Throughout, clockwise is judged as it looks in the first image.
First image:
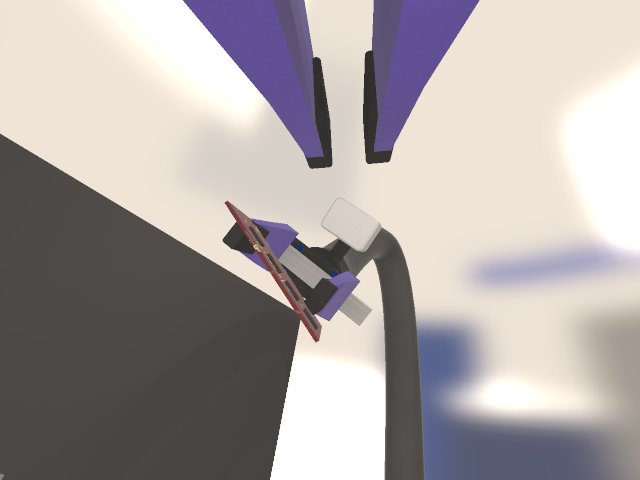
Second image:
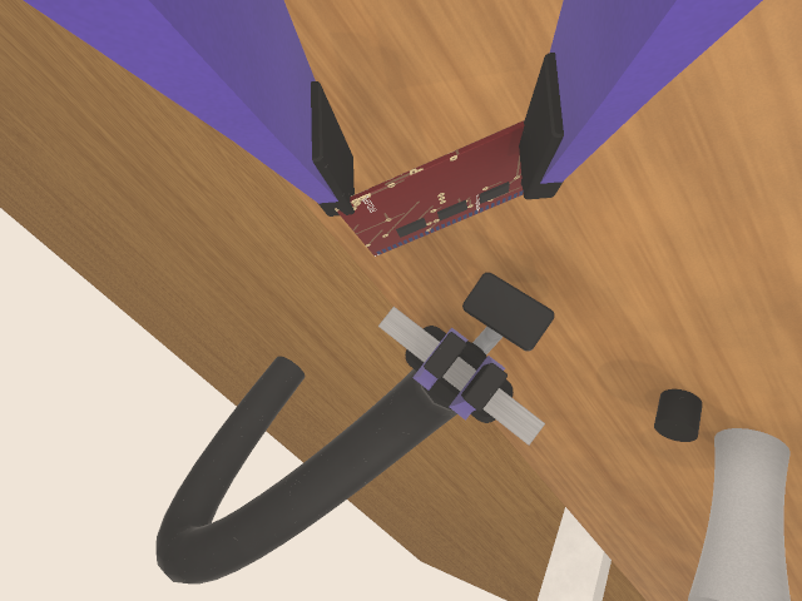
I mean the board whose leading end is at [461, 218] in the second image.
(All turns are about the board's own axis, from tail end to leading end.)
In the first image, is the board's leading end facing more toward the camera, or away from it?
toward

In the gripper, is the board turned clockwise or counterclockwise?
clockwise
